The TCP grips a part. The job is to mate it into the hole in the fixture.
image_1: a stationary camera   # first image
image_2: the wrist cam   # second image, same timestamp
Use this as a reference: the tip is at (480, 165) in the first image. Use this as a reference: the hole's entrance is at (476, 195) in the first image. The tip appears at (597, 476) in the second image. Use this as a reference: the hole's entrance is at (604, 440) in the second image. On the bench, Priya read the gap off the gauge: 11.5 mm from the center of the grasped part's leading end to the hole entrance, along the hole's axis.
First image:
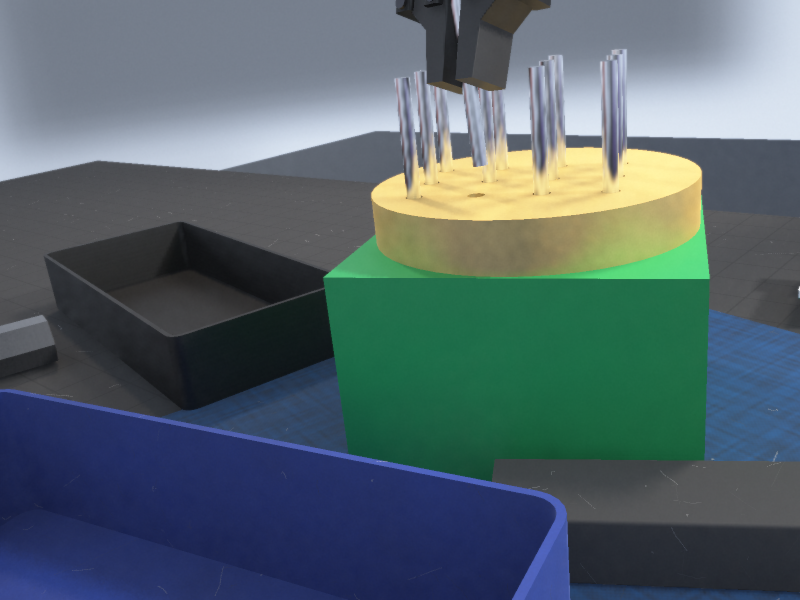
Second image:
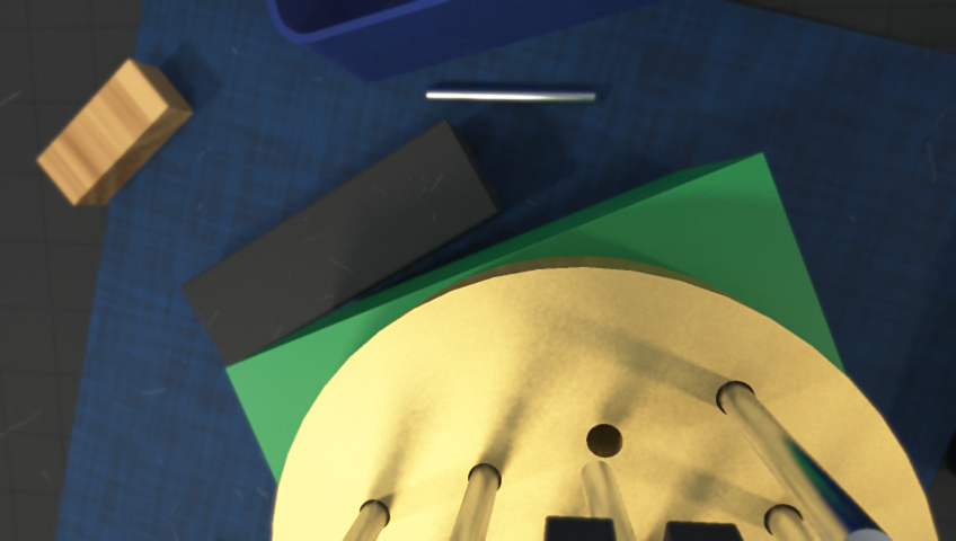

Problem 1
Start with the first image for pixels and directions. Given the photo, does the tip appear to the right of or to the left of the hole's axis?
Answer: Right
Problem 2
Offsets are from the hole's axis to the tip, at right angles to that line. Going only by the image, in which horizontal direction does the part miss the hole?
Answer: Rightward
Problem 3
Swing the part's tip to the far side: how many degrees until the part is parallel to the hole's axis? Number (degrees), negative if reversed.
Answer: 2
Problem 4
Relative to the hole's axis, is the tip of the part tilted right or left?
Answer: Right
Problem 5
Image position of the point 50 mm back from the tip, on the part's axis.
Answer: (462, 29)
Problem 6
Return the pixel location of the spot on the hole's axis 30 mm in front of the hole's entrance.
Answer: (470, 116)
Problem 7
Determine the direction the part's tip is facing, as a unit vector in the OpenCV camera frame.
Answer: [0.16, 0.94, 0.29]
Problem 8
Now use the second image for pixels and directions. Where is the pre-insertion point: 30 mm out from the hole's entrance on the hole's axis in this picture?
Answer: (619, 531)
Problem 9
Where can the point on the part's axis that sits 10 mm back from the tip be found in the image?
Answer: (605, 507)
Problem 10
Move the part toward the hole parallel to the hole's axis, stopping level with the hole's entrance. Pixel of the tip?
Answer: (593, 447)
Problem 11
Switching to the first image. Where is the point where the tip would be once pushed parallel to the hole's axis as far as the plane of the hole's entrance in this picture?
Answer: (482, 194)
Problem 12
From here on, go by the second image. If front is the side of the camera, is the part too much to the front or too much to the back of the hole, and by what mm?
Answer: Too much to the back, 1.1 mm.
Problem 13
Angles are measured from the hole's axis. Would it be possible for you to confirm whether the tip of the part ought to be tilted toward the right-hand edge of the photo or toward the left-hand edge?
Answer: It ought to be tilted toward the right-hand edge.
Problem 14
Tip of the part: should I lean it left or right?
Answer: Right.
